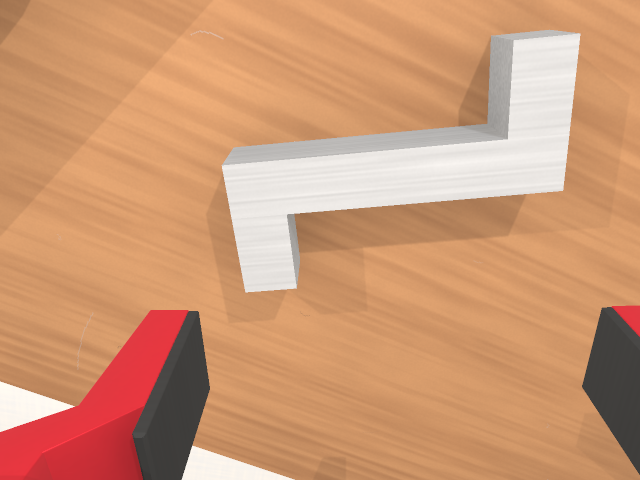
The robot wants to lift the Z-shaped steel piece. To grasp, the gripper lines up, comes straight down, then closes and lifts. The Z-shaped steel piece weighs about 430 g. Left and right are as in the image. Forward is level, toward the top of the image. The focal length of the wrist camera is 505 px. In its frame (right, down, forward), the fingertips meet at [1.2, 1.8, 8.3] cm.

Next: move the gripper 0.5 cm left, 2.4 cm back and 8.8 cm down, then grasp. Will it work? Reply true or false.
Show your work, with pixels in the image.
Open fingertips: [255, 248] and [439, 245]
Their height above the table: 1.0 cm
Way in: a finger hits the Z-shaped steel piece at [251, 283].
Answer: false
